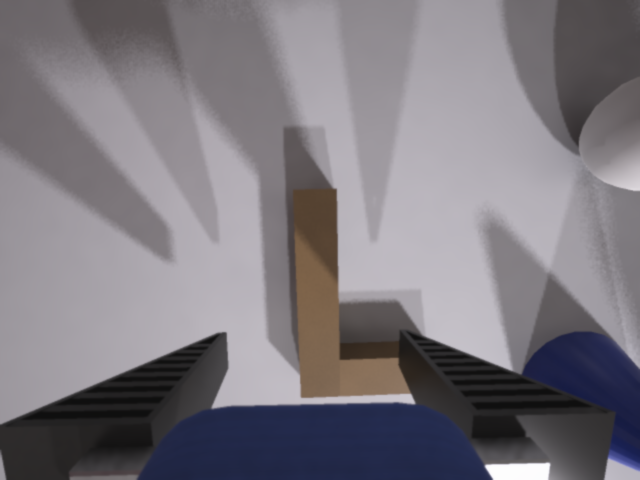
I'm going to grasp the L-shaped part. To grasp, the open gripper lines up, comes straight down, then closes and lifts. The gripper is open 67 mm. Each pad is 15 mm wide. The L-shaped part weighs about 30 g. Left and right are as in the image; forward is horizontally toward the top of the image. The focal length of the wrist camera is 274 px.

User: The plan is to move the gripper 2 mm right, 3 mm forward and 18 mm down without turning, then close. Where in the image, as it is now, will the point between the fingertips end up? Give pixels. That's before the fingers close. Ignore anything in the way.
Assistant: (317, 320)

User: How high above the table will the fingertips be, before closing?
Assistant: 6 mm

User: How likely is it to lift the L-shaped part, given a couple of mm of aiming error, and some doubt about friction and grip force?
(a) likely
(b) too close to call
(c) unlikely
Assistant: a
